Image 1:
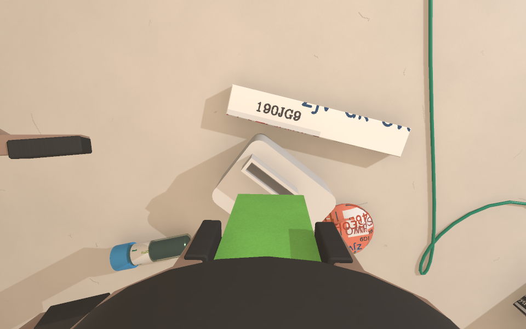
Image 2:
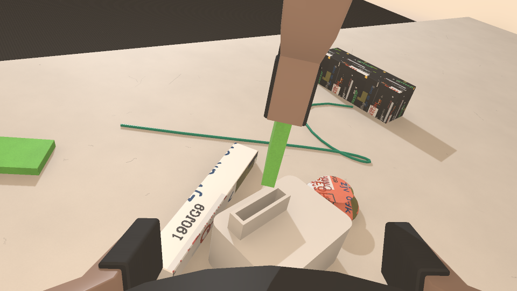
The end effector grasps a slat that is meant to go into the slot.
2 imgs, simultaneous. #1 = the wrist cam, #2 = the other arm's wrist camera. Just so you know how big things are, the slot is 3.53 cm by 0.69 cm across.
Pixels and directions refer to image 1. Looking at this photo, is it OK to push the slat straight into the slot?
No. Turn the slat 38.1 degrees clockwise, as seen from its rear end. Then slide it straight in.
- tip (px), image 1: [270, 200]
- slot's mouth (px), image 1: [270, 182]
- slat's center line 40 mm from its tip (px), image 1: [268, 238]
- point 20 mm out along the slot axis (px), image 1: [270, 193]
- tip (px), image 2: [271, 164]
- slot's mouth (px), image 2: [261, 203]
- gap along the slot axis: 29.7 mm
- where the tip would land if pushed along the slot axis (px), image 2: [261, 203]
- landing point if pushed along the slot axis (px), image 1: [270, 182]
